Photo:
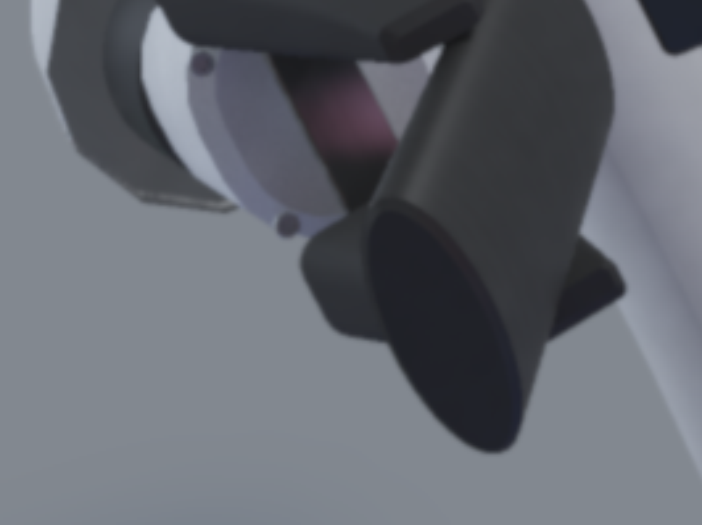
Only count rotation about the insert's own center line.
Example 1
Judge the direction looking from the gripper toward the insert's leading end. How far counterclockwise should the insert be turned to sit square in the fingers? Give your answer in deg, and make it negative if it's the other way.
-6.6
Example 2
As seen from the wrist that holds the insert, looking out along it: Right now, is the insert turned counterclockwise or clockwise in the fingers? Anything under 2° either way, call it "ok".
Counterclockwise
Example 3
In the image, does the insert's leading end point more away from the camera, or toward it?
Toward
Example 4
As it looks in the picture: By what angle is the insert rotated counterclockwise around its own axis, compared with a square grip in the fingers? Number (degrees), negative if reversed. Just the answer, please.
-6.6
